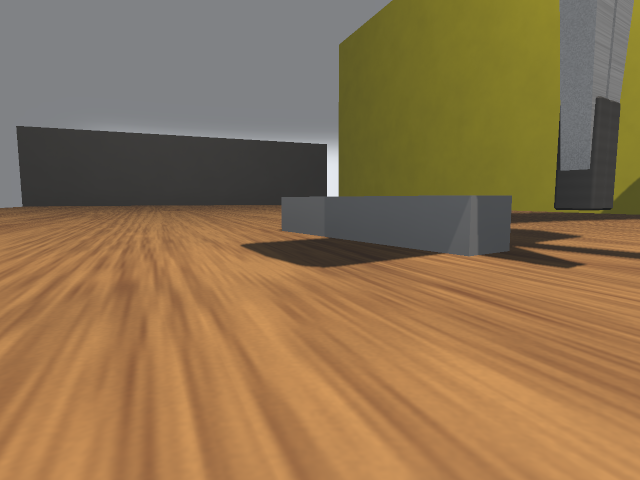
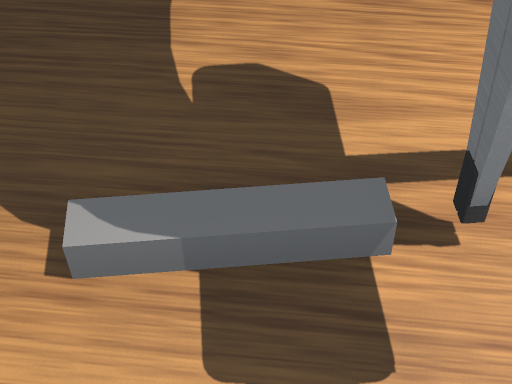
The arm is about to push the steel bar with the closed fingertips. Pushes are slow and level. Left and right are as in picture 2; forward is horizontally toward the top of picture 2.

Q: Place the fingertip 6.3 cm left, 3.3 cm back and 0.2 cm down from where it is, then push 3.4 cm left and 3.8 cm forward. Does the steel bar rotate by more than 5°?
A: Yes
